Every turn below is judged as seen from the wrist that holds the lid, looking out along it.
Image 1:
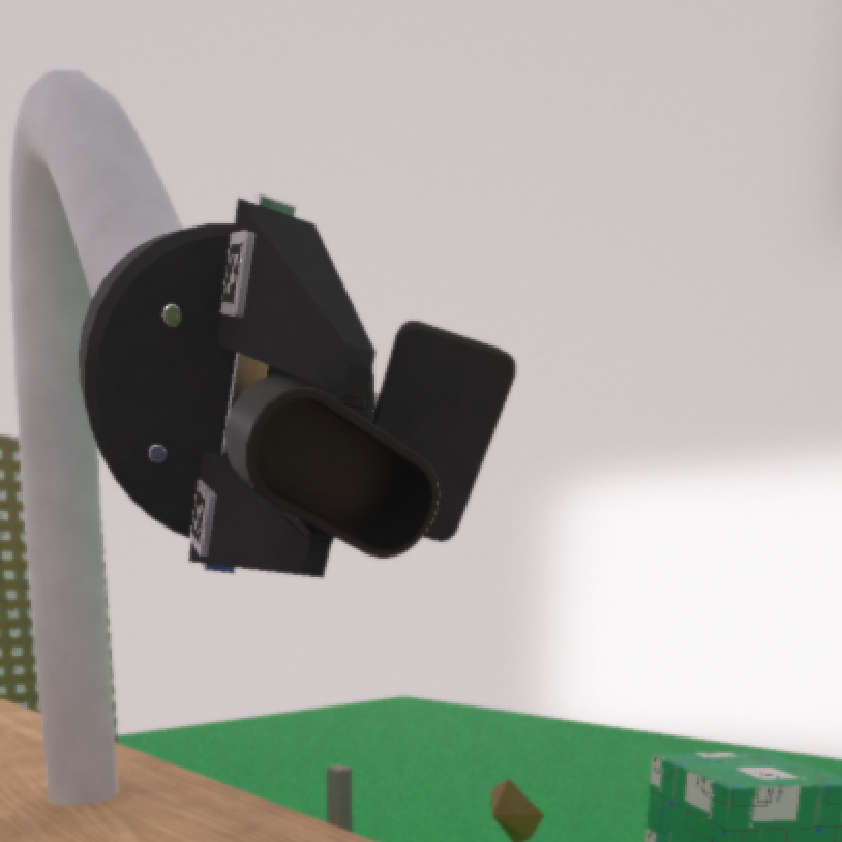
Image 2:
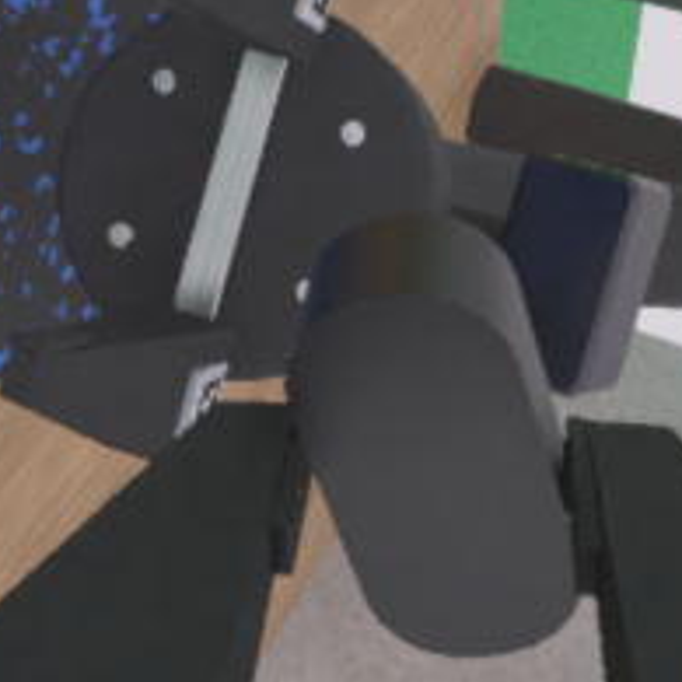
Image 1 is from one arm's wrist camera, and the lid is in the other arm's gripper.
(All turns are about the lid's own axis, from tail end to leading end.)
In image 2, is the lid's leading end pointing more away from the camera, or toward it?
Away

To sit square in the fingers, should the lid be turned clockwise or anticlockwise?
Clockwise
